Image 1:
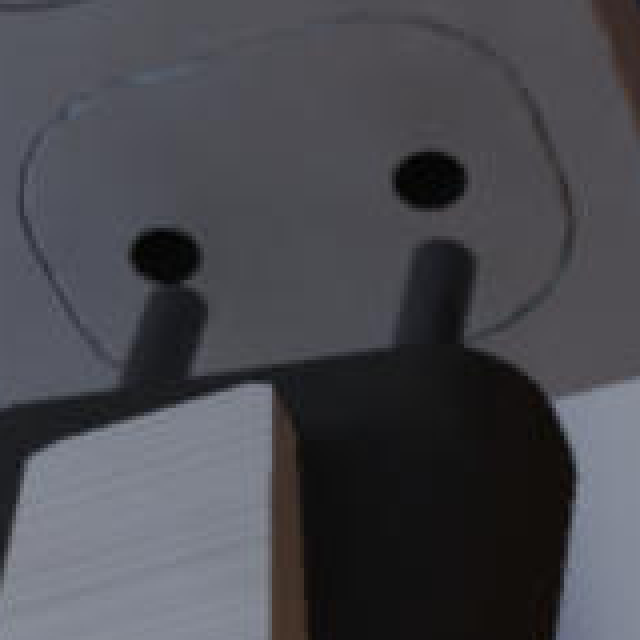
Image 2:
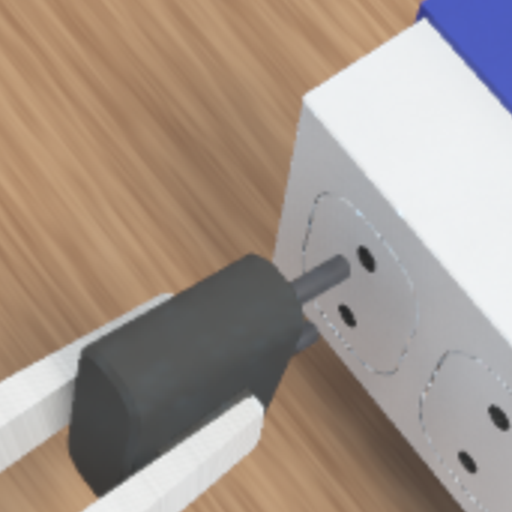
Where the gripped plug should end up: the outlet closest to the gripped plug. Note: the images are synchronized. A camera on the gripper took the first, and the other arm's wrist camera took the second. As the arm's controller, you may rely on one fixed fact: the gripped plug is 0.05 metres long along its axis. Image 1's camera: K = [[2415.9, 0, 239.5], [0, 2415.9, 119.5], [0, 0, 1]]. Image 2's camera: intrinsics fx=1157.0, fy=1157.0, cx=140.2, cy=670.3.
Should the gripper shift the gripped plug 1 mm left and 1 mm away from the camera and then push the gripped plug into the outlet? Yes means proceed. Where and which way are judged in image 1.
No. That move goes the wrong way. Swing the gripped plug's tail end 8.8 deg right and 3.4 deg towards the camera, pivoting on its tip. Shift the gripped plug 1 mm left and 1 mm towards the camera. Then push it straight in.

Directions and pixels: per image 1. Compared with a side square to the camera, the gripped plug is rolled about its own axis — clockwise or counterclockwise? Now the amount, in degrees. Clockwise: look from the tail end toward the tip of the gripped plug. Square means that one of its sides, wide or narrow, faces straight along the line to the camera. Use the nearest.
Counterclockwise, 32.4 deg
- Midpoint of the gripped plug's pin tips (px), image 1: (309, 281)
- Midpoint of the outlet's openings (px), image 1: (295, 219)
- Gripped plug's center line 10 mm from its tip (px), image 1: (280, 388)
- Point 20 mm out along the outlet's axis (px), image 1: (285, 423)
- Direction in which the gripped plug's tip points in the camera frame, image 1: [0.20, -0.62, 0.76]
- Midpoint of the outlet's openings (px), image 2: (356, 288)
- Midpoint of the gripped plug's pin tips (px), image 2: (328, 299)
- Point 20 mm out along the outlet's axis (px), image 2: (265, 350)
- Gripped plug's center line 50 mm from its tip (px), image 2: (98, 435)
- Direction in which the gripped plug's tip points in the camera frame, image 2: [0.80, -0.53, 0.27]
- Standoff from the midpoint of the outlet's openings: 5 mm
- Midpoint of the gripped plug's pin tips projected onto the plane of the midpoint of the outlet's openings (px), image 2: (350, 284)
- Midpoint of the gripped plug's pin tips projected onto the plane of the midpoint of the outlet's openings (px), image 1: (310, 233)

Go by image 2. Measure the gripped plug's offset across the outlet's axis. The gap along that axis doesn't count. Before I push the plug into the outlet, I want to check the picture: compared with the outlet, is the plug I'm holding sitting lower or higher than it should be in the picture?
higher

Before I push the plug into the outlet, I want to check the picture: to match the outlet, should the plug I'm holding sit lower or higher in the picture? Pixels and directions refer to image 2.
lower
